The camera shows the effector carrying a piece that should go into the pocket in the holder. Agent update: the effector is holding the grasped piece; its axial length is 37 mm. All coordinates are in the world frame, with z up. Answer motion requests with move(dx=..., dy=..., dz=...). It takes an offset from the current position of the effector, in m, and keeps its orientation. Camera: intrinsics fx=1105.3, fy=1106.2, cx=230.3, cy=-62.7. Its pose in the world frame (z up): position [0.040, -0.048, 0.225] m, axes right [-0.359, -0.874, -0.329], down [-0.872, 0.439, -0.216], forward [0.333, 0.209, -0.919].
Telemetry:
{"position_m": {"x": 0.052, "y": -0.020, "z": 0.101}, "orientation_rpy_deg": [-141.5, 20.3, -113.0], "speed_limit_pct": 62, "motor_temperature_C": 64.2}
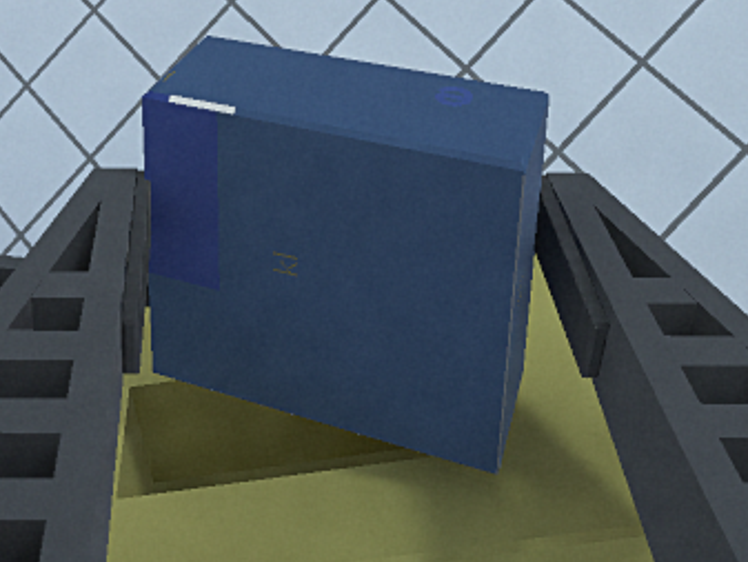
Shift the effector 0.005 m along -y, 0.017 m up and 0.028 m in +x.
move(dx=0.028, dy=-0.005, dz=0.017)
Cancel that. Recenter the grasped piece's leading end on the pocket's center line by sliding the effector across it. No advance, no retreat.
move(dx=0.002, dy=0.006, dz=0.001)
